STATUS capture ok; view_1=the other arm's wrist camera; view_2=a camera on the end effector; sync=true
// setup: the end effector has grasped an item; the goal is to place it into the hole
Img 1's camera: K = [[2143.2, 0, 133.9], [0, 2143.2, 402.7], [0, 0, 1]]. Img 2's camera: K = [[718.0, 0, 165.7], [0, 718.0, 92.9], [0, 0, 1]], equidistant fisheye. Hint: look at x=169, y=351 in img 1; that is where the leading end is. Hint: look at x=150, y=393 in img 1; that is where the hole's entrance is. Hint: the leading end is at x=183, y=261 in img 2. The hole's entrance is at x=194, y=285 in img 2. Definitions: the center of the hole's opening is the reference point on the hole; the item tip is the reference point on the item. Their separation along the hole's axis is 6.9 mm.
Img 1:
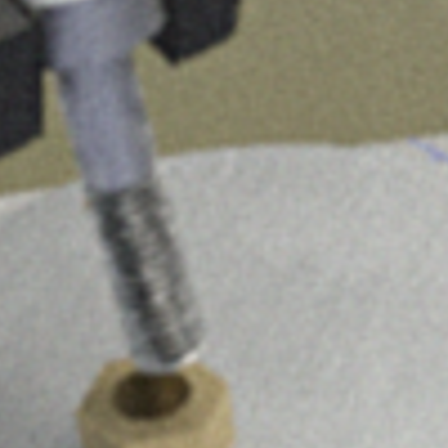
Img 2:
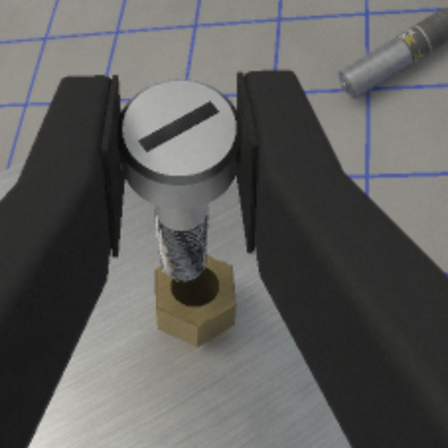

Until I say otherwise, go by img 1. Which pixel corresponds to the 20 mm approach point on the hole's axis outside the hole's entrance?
x=129, y=270

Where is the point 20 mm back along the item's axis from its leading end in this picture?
x=132, y=213

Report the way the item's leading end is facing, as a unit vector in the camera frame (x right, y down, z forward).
[0.23, 0.82, 0.52]

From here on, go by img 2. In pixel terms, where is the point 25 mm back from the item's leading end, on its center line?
x=181, y=209

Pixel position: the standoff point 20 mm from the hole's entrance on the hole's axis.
x=194, y=235

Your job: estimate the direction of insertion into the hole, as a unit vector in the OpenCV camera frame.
[0.03, 0.71, 0.70]

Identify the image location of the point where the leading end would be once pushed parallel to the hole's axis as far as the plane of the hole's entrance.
x=183, y=277

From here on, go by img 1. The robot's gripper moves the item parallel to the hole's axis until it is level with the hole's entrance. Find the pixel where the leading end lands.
x=176, y=392

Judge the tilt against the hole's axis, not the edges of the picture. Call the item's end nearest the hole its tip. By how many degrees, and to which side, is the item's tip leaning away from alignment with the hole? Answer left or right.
5 degrees, right

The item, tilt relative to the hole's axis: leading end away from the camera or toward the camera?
toward

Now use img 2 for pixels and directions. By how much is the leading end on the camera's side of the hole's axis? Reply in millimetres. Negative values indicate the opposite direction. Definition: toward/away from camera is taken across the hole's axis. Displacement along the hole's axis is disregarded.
-2

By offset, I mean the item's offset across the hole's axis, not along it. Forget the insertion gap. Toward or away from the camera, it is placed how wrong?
Too far away from the camera
